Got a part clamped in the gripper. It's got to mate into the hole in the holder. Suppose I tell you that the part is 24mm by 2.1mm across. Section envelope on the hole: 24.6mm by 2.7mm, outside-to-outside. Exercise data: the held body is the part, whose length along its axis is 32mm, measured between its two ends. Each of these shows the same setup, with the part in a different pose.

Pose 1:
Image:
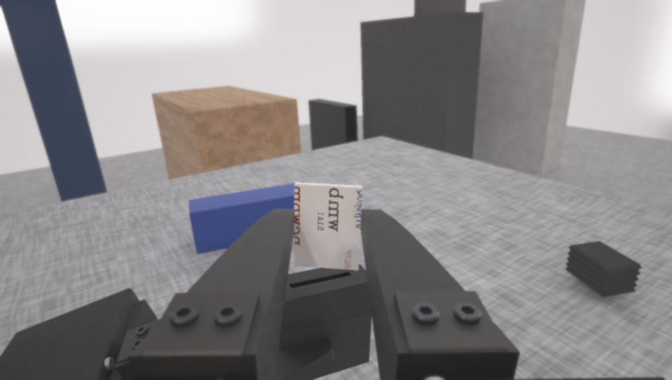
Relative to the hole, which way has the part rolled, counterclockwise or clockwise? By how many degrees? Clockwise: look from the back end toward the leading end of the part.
Clockwise, 28°

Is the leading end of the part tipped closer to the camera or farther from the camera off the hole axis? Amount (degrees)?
Closer, 3°

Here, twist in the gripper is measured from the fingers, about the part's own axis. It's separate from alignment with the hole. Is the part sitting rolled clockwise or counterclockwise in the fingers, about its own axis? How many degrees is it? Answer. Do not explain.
Clockwise, 7°

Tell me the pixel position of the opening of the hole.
x=321, y=279

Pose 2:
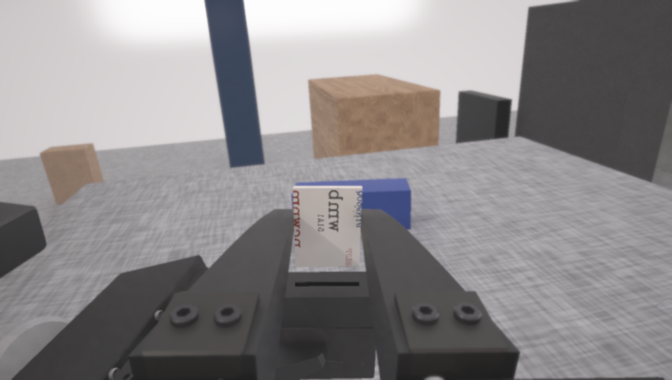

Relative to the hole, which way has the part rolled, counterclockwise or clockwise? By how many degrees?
0°

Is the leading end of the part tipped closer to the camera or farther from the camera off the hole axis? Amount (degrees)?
0°

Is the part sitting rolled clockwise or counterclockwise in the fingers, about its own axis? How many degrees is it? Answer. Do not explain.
0°

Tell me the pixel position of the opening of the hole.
x=327, y=283

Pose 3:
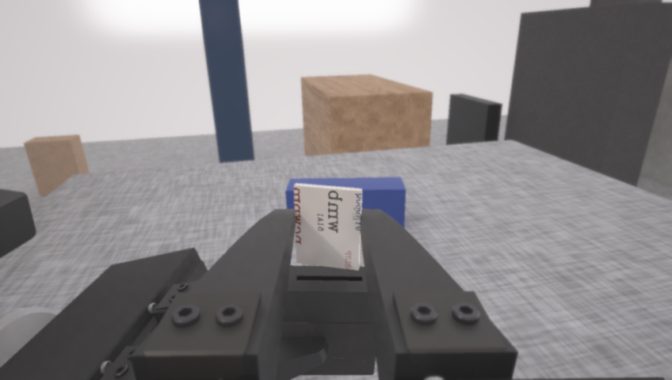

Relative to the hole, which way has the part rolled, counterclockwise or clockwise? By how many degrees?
Clockwise, 14°

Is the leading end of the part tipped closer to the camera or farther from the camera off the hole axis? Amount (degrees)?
0°

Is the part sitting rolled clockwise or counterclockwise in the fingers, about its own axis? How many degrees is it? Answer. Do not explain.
Clockwise, 13°

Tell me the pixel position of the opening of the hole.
x=329, y=278

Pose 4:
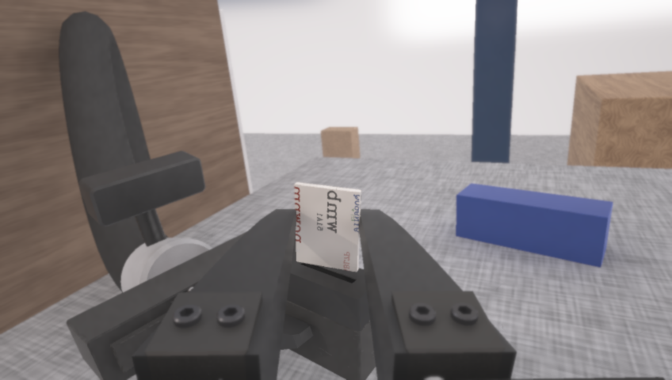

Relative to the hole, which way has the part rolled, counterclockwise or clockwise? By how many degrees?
Counterclockwise, 18°

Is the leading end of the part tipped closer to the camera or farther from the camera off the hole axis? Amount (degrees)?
0°

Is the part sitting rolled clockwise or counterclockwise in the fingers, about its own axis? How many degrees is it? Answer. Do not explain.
Clockwise, 18°

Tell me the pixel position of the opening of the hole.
x=327, y=271

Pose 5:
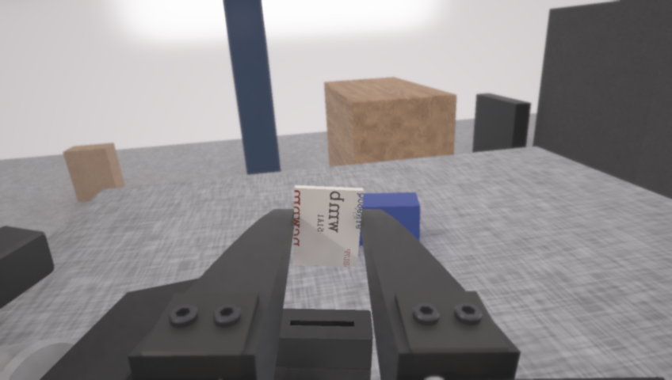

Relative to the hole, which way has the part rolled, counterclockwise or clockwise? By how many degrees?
Counterclockwise, 2°

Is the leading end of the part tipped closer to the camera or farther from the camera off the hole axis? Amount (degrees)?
Farther, 2°

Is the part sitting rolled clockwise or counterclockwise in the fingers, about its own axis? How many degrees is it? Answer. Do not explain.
0°

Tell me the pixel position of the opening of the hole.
x=321, y=323

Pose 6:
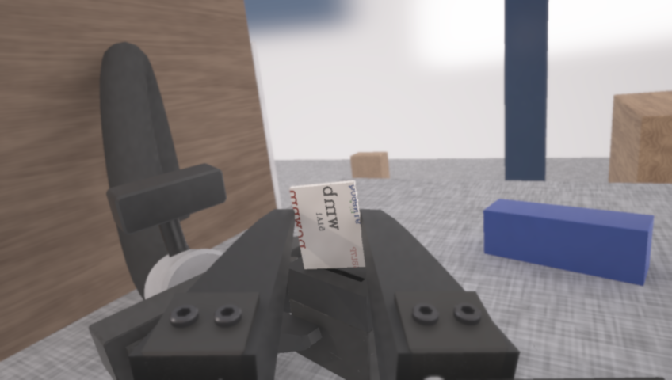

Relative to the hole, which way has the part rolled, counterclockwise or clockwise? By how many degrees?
Counterclockwise, 25°

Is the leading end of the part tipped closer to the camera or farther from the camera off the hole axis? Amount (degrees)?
Closer, 4°

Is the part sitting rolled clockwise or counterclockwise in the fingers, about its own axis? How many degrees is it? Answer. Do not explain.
Clockwise, 15°

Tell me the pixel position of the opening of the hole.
x=336, y=270
